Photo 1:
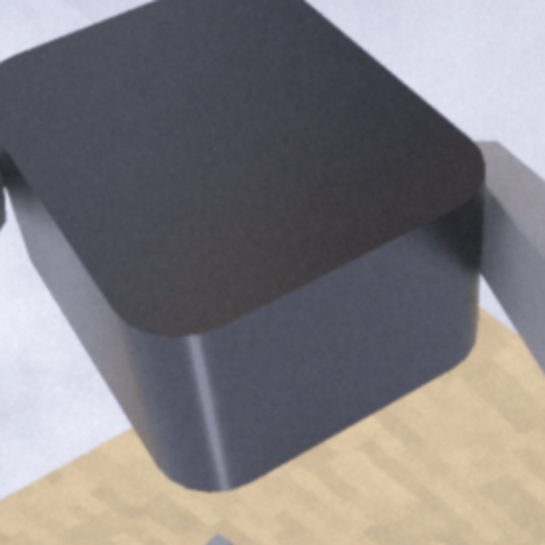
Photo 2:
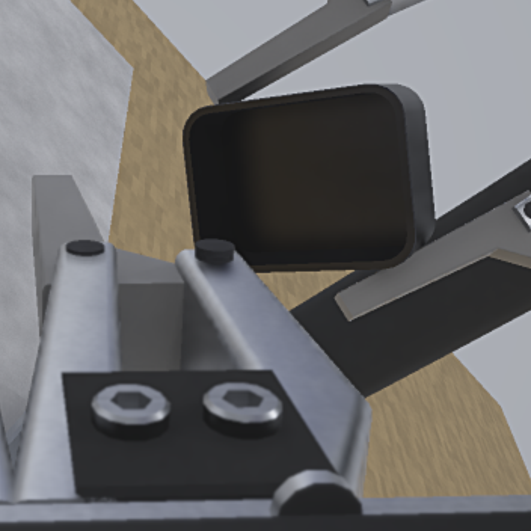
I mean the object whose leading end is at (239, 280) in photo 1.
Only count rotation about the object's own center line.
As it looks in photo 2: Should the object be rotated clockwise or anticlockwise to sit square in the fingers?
Anticlockwise
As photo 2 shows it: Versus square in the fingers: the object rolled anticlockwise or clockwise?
Clockwise
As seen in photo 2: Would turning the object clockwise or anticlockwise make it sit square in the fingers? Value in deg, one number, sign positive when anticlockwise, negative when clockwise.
29
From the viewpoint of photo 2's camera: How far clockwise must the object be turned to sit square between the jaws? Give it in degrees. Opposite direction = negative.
-29
